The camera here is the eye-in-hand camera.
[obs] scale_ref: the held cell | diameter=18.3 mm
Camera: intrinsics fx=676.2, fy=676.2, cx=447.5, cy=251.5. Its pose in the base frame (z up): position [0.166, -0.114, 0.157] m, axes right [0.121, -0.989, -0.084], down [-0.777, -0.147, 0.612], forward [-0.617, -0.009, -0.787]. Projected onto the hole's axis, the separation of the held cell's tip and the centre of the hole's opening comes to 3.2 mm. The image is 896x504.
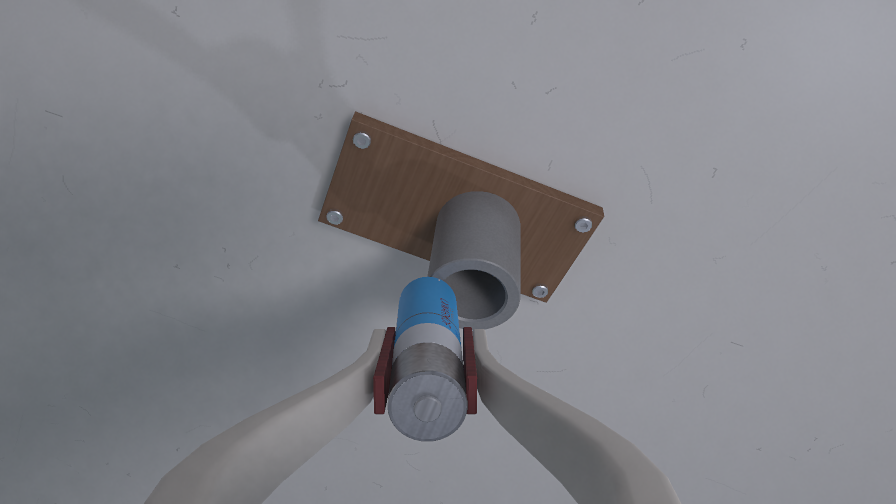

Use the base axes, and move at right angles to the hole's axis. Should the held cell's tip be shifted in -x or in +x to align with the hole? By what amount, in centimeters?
+x, 0.27 cm

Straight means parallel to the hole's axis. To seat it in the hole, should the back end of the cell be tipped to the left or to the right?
left

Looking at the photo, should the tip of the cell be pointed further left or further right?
It should be pointed further right.

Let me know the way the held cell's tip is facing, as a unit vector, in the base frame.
[-0.37, 0.06, -0.93]

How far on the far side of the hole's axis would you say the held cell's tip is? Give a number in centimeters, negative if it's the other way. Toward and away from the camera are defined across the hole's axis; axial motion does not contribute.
0.23

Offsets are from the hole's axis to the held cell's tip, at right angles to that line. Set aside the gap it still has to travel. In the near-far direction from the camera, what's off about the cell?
It's too far from the camera.

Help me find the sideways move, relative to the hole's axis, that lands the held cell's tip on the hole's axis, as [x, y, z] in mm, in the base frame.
[2.7, -13.9, 0.0]

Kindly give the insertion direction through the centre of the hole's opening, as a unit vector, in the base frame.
[0.00, 0.00, -1.00]

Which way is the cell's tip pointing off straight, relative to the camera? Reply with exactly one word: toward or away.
away

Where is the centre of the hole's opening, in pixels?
(472,296)

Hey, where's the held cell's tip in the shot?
(427,303)

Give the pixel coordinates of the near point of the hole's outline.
(476,271)

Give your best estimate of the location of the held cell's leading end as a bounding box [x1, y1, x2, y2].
[399, 276, 456, 329]

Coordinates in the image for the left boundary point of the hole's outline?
(439,292)

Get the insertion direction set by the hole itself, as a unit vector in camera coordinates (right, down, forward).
[0.08, -0.61, 0.79]

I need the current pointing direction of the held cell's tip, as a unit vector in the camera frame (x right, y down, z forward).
[-0.03, -0.29, 0.96]

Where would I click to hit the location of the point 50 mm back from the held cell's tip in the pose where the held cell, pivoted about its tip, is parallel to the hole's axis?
(407,431)

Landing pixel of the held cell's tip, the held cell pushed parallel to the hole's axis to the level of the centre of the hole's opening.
(428,296)

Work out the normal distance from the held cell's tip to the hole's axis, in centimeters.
1.41 cm

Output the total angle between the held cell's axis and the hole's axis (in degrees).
22°
